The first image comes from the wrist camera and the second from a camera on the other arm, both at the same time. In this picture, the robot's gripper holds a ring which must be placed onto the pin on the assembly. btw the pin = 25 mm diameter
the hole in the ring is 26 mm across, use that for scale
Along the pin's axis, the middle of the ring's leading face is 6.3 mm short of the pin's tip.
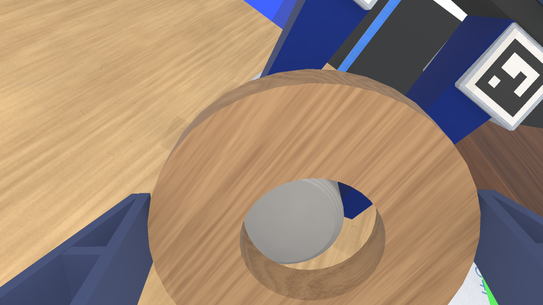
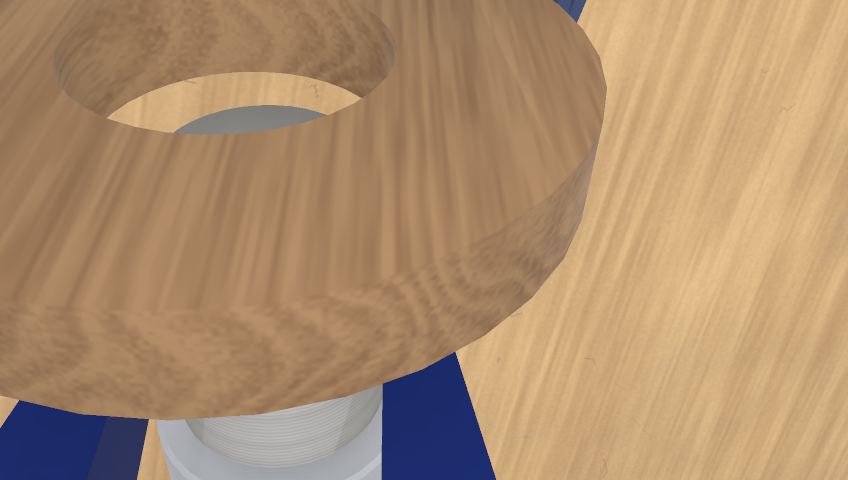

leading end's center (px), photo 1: (309,215)
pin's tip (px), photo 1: (286,222)
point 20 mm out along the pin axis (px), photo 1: (287,283)
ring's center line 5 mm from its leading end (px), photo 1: (310,230)
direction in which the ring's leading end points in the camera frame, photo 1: [0.02, -0.40, 0.91]
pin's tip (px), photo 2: (261,159)
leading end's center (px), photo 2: (242,144)
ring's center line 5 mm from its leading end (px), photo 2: (236,92)
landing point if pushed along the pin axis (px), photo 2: (249,202)
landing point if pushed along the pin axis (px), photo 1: (307,200)
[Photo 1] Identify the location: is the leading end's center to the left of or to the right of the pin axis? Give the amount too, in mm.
right, 4.8 mm
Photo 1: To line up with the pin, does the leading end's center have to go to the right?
no
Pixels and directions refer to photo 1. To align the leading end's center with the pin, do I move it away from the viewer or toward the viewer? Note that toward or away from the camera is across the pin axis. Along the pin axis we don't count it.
away
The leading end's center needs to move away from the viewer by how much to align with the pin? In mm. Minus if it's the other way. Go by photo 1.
5.1
